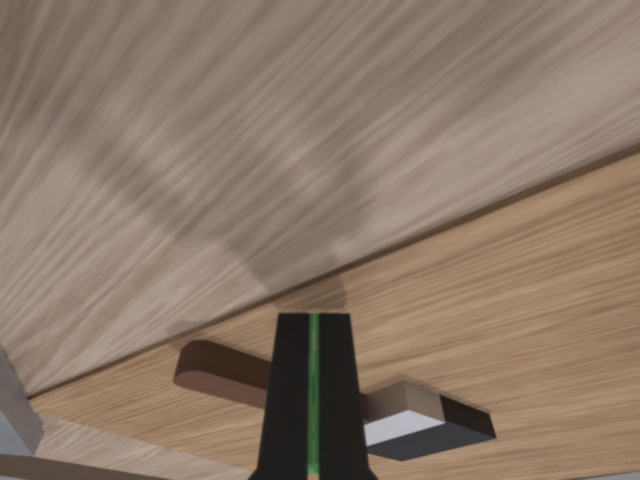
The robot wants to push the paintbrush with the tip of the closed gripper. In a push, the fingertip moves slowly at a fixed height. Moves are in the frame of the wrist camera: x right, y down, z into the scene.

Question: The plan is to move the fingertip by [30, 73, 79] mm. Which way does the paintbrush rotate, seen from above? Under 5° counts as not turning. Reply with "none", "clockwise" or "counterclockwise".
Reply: none

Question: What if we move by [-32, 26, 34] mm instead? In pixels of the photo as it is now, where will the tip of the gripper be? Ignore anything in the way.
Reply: [236, 366]
